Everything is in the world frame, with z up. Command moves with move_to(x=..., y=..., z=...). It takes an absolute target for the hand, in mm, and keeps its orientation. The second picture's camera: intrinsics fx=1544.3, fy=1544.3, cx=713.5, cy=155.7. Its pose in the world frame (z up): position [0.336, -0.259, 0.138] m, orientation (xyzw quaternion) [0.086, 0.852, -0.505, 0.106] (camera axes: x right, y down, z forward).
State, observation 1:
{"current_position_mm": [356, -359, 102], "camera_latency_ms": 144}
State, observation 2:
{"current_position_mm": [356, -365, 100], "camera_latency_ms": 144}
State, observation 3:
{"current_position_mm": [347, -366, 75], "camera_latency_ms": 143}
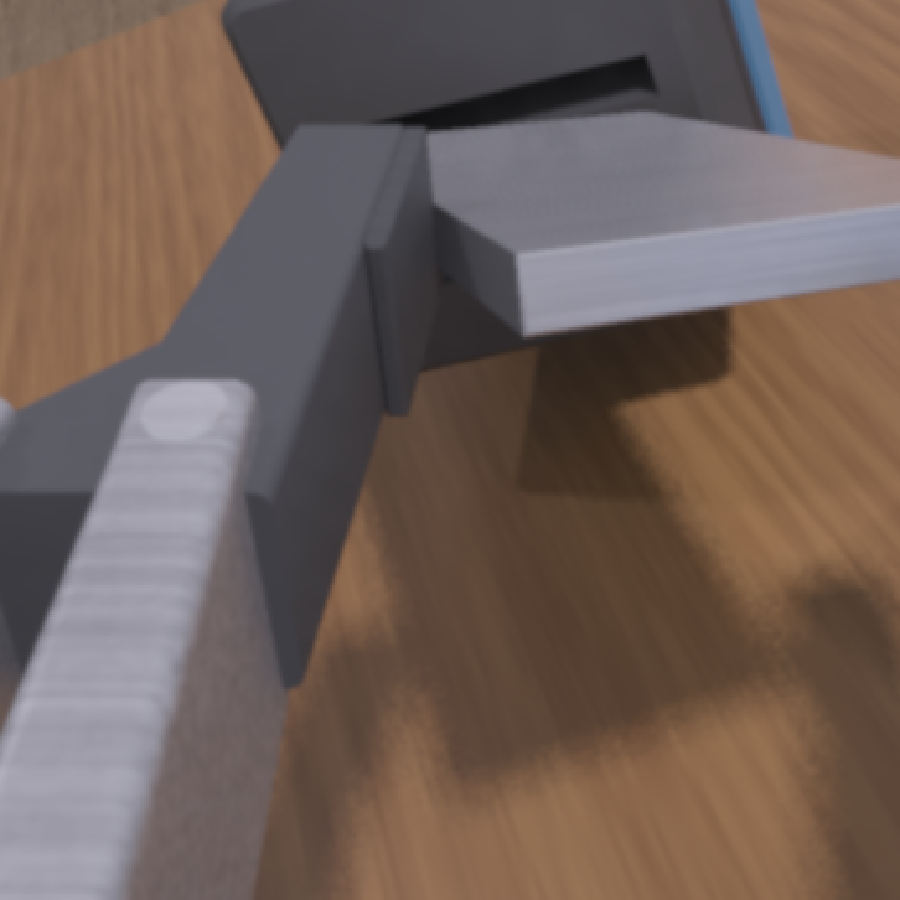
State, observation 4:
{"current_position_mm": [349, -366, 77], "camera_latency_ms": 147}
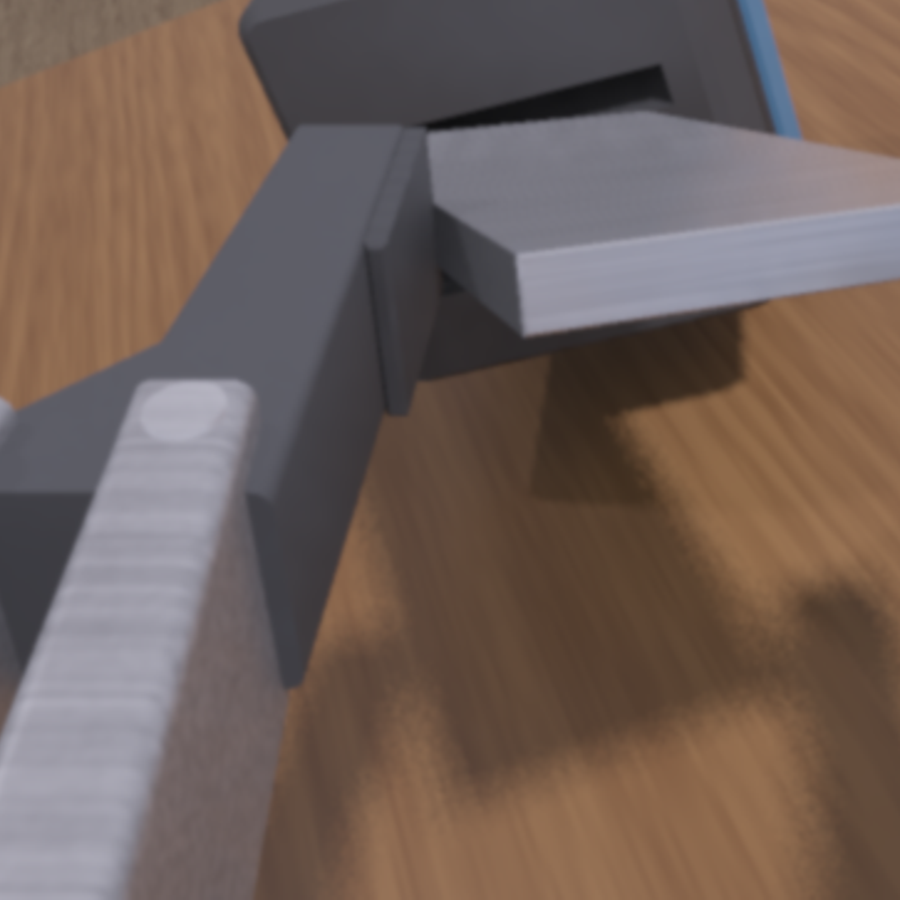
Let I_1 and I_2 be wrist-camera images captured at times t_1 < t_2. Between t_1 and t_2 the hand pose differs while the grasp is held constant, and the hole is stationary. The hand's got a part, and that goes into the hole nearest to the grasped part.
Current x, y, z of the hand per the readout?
[349, -366, 77]
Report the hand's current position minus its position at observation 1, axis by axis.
[-7, -7, -25]
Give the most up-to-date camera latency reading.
147 ms
